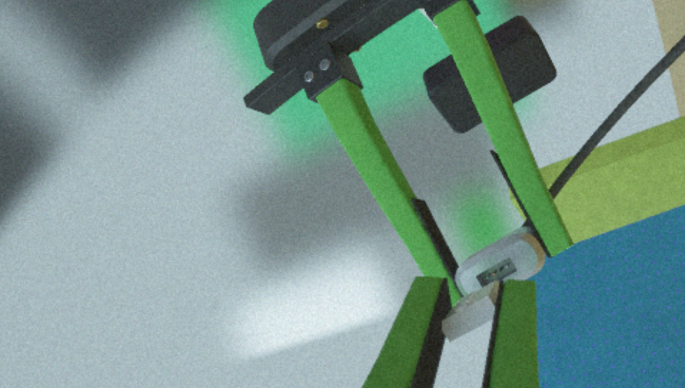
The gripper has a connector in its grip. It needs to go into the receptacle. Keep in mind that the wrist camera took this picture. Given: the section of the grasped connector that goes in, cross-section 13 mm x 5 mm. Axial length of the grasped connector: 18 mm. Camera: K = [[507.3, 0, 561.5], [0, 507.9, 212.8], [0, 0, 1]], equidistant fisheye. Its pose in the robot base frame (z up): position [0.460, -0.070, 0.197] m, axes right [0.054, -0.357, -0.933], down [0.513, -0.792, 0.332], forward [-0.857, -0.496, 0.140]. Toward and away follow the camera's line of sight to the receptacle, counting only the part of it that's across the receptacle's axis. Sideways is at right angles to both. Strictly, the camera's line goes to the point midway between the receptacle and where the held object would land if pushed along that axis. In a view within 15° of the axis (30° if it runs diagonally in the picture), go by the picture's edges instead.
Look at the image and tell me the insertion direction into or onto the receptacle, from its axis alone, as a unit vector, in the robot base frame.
[-0.91, -0.41, 0.09]
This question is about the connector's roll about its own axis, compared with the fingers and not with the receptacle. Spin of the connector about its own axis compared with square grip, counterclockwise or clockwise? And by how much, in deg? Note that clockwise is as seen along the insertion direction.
counterclockwise, 31 degrees
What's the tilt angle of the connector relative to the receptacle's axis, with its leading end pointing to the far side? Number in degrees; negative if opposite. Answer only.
0
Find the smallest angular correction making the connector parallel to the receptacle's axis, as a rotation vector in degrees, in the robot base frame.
[0, 0, 0]
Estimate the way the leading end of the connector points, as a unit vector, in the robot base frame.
[-0.91, -0.41, 0.09]
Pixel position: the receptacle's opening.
(496, 273)
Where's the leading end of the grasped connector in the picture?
(480, 298)
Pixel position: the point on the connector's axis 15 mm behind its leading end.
(470, 315)
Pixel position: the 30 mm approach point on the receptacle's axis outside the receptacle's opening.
(480, 299)
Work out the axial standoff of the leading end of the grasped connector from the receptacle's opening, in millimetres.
29.5 mm
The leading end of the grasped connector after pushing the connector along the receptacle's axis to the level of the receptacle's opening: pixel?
(496, 273)
